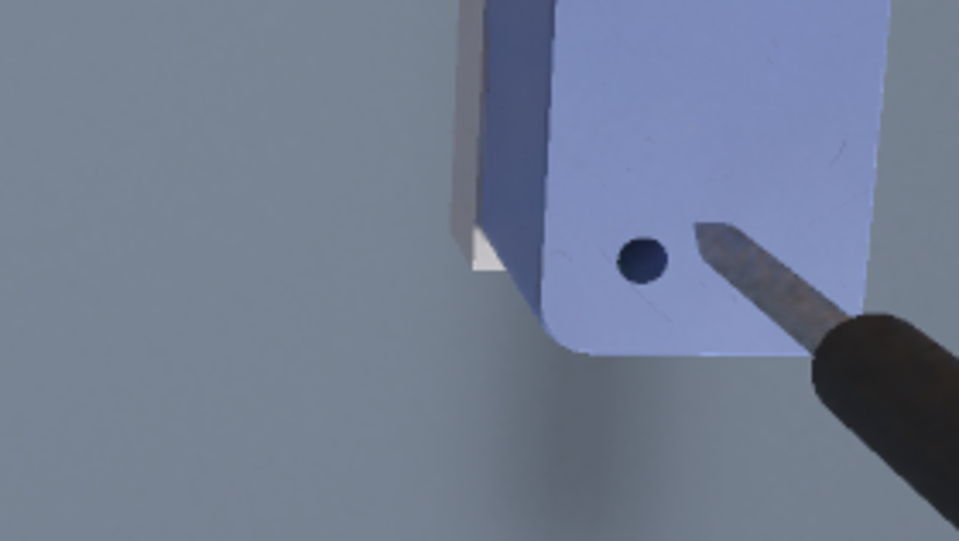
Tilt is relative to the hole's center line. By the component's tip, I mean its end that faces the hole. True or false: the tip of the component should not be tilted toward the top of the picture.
False
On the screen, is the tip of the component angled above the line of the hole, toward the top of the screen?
No
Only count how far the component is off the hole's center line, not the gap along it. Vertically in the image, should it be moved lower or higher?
Lower
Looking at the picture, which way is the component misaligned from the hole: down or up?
Up
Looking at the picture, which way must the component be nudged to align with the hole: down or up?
Down
